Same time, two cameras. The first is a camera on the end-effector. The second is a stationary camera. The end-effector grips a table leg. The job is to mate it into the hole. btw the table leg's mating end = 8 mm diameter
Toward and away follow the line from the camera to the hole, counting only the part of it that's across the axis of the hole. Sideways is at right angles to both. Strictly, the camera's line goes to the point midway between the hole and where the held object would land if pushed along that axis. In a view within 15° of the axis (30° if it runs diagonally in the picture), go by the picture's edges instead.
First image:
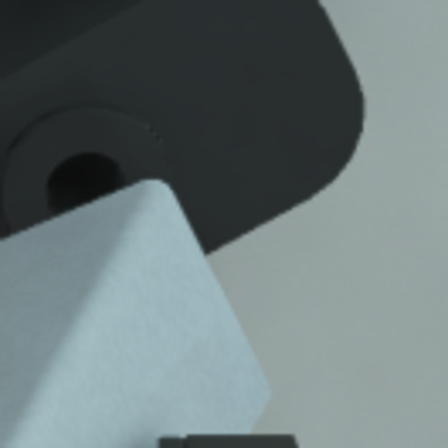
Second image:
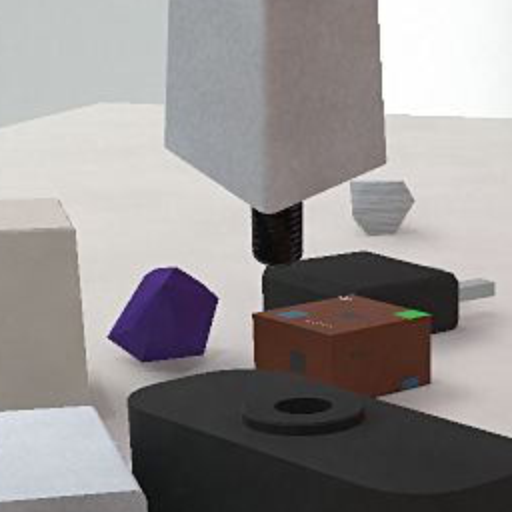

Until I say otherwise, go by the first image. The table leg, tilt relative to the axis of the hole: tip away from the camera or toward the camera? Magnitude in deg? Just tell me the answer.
Away, 13 deg
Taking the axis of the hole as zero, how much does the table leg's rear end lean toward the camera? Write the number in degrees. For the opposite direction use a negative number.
13
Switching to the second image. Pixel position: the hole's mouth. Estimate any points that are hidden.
(303, 405)
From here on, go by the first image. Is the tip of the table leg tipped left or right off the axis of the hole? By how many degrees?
Right, 20 deg
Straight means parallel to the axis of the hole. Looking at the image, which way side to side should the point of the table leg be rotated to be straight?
Left
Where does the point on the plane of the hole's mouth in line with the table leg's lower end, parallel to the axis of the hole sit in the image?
(102, 166)
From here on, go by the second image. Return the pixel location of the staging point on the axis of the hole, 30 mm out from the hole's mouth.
(296, 218)
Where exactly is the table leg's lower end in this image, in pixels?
(277, 253)
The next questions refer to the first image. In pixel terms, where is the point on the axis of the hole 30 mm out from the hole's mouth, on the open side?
(140, 313)
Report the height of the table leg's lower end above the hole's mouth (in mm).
24 mm
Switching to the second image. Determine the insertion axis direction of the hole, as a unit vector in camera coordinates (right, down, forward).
[-0.03, 0.94, 0.35]
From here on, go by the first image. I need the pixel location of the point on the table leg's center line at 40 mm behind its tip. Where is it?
(45, 442)
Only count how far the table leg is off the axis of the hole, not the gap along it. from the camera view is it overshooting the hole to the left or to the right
to the right
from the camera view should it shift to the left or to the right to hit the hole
to the left
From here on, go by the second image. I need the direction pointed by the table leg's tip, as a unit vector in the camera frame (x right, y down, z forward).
[-0.12, 0.72, 0.68]
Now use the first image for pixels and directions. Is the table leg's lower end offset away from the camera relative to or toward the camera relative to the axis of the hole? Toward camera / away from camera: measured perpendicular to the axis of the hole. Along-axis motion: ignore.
Toward
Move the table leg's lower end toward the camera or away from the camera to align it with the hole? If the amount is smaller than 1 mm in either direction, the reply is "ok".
Away
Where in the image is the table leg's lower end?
(146, 261)
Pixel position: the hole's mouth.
(86, 191)
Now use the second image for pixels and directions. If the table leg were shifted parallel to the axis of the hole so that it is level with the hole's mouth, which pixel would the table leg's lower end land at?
(283, 404)
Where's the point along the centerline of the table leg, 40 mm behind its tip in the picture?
(274, 11)
